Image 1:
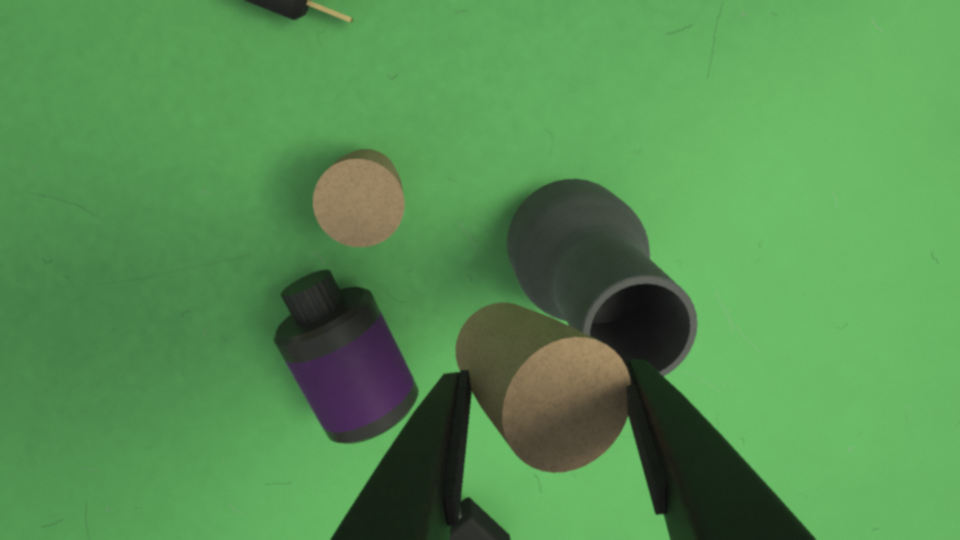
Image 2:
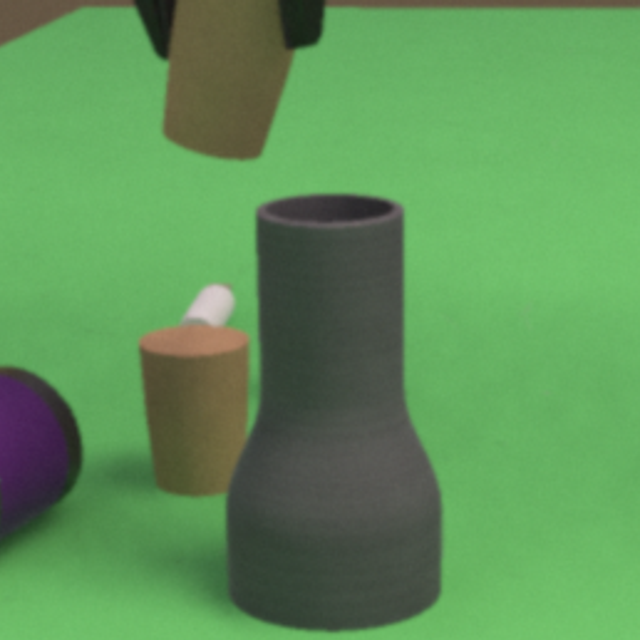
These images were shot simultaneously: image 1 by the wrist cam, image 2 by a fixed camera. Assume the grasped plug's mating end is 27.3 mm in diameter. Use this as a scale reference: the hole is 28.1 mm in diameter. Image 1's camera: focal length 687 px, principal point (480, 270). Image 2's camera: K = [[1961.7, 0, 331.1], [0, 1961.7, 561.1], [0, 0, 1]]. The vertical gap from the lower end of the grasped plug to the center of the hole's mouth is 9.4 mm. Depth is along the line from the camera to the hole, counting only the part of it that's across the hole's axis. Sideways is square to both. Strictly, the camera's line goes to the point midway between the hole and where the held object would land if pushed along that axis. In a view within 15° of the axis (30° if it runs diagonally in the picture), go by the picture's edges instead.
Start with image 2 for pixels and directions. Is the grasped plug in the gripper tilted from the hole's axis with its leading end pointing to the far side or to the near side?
far side

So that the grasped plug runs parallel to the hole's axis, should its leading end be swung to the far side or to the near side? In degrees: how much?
near side, 7°

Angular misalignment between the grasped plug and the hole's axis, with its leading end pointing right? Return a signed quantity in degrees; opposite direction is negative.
-14

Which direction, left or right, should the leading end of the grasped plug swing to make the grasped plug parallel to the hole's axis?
right

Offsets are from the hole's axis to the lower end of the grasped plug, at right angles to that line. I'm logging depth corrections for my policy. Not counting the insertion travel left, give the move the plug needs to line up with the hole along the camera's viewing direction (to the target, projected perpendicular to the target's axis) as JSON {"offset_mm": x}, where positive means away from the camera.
{"offset_mm": -30.6}

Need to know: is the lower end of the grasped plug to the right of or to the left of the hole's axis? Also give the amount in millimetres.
left, 25.8 mm

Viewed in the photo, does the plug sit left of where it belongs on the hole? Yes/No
Yes
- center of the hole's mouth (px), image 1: (640, 332)
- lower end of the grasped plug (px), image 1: (499, 346)
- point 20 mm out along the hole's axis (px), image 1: (665, 364)
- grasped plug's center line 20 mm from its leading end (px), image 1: (530, 373)
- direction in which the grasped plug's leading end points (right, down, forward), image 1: [-0.33, -0.20, 0.92]
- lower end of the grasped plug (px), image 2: (212, 141)
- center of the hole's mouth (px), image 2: (329, 208)
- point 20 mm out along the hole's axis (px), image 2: (328, 115)
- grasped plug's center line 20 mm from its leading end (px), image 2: (230, 56)
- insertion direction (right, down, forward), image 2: [0.01, 0.92, 0.38]
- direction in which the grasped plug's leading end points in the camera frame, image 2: [-0.23, 0.86, 0.46]
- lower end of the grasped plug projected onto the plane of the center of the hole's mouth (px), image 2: (213, 182)
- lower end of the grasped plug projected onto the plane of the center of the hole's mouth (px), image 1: (494, 332)
